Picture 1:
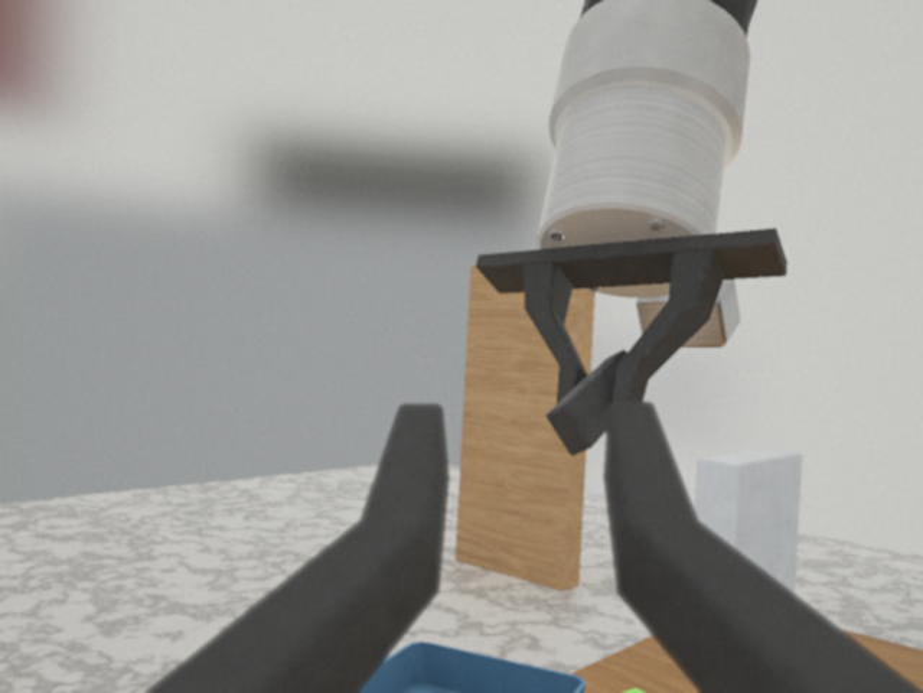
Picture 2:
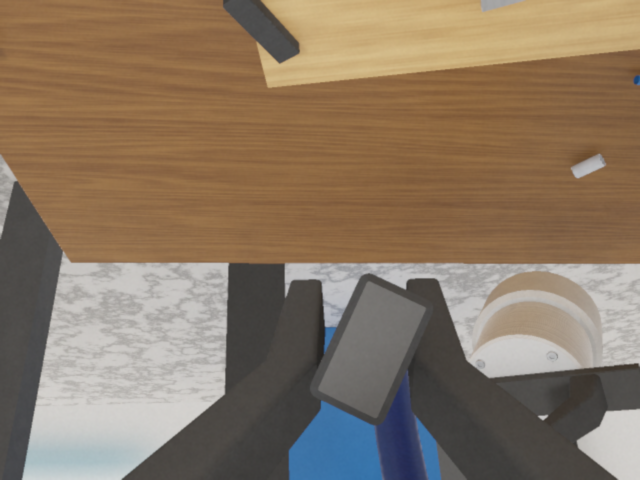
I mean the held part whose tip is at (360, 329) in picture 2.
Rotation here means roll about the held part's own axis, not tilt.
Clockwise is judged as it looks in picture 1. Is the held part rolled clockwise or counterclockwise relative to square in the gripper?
Counterclockwise
